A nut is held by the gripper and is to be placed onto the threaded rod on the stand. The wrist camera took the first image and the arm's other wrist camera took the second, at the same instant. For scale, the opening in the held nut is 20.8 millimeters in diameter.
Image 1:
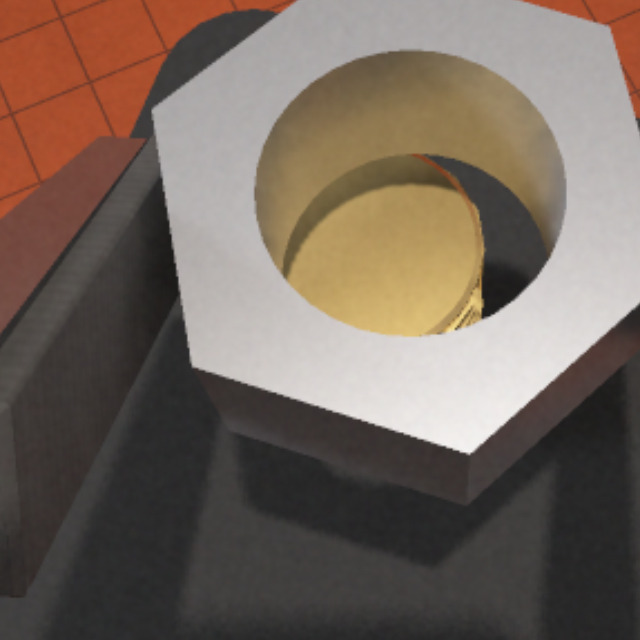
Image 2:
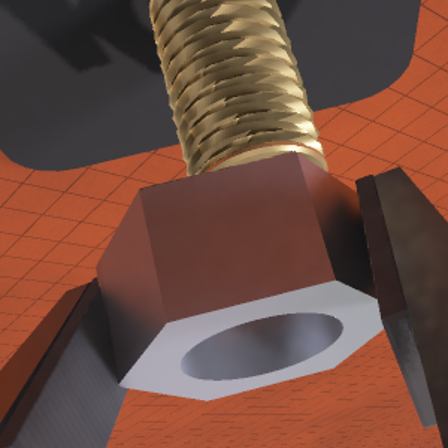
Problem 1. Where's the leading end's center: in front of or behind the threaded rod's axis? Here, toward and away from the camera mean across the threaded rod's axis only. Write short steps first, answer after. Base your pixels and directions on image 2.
Image 2: leading end at [232, 231], threaded rod at [263, 188]
Image 1: leading end at [416, 275], threaded rod at [367, 245]
Let g be the gap along the axis, d the offset away from image 2's camera, and s the offset to the right in image 2
s ≈ -5.5 mm
In image 2 it looks 4.2 mm out along the axis: 0.87 g + 0.49 d + 0.01 s = 4.2
In image 1 it looks -2.8 mm out along the axis: 0.37 g + 0.85 d + 0.38 s = -2.8
Solving: g = 7.1 mm, d = -3.9 mm
=> in front
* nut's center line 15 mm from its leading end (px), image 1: [411, 199]
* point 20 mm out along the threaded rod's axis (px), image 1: [353, 142]
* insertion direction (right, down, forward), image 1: [-0.04, 0.35, 0.94]
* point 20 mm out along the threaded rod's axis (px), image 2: [299, 317]
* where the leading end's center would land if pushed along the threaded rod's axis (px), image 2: [220, 185]
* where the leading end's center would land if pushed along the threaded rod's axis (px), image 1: [417, 305]
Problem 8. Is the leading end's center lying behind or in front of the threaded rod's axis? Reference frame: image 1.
in front
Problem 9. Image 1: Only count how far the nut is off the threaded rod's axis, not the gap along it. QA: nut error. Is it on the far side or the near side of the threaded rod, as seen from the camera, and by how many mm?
Near side, 5.7 mm
